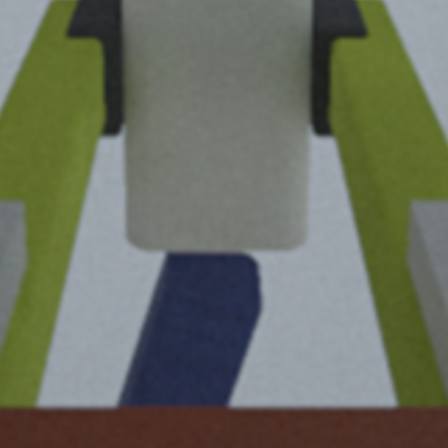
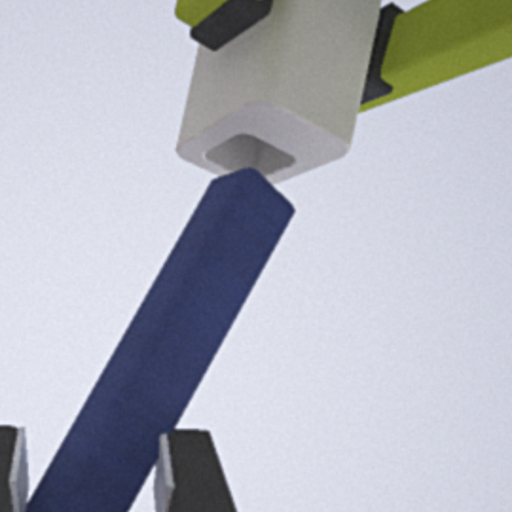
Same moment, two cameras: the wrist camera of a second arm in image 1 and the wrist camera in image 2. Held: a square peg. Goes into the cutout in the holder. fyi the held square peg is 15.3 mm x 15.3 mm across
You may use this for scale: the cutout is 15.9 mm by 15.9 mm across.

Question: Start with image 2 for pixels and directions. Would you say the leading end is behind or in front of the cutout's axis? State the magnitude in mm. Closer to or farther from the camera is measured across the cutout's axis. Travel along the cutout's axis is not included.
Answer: in front, 5.0 mm
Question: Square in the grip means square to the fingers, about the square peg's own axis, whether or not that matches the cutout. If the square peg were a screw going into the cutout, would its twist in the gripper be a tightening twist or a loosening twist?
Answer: It would be a tightening twist of 27 degrees.
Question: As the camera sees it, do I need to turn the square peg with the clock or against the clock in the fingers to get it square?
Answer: against
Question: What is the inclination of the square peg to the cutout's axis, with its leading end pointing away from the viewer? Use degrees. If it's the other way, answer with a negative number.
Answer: 6
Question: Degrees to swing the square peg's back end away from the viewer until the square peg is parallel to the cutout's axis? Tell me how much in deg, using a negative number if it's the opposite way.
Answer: 6
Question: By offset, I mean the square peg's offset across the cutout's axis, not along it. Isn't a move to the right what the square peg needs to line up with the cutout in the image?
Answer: No
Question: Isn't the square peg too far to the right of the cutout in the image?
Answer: Yes
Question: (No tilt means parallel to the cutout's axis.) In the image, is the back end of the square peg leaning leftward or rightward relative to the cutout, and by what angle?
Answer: Leftward, 16°
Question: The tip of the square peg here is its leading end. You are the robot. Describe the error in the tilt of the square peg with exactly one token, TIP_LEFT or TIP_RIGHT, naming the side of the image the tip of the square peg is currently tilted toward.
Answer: TIP_RIGHT
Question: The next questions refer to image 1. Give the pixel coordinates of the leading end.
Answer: (215, 270)
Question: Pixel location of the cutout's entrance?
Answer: (220, 194)
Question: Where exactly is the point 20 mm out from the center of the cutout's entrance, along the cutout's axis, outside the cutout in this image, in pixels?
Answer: (220, 311)
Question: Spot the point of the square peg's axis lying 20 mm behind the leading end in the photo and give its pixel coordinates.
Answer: (179, 377)
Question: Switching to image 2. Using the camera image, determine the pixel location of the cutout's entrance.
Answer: (248, 158)
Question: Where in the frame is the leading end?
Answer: (253, 193)
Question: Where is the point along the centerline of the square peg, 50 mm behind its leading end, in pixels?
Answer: (139, 396)
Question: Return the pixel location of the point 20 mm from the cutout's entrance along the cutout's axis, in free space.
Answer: (229, 245)
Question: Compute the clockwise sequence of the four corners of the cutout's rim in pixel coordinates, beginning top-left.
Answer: (199, 156), (243, 131), (301, 161), (252, 181)
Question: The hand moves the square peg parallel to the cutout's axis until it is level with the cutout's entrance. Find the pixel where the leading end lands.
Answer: (263, 149)
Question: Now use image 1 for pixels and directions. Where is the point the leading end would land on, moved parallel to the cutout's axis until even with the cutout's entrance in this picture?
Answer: (215, 209)
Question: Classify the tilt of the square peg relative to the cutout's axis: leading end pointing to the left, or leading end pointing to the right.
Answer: right
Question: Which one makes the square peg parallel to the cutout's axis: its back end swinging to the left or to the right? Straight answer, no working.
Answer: right
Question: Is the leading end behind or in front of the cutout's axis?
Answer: in front
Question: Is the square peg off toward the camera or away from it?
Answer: toward
